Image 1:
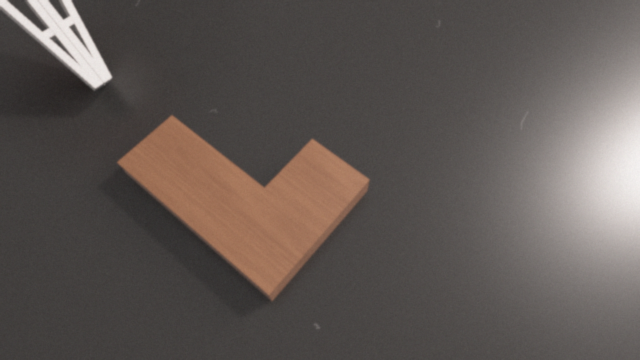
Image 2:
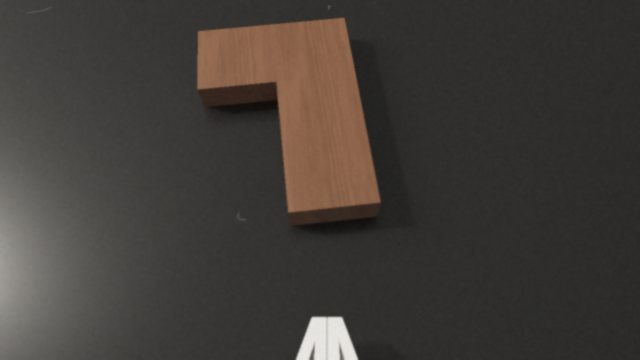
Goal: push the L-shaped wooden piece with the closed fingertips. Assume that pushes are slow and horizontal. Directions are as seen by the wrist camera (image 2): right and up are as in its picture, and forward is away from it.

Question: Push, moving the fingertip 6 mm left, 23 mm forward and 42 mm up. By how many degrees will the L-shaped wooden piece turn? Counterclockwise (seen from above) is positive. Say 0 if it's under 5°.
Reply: 0

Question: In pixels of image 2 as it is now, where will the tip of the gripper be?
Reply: (305, 187)

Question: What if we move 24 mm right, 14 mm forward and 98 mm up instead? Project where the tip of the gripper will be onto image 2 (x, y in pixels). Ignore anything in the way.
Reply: (405, 0)
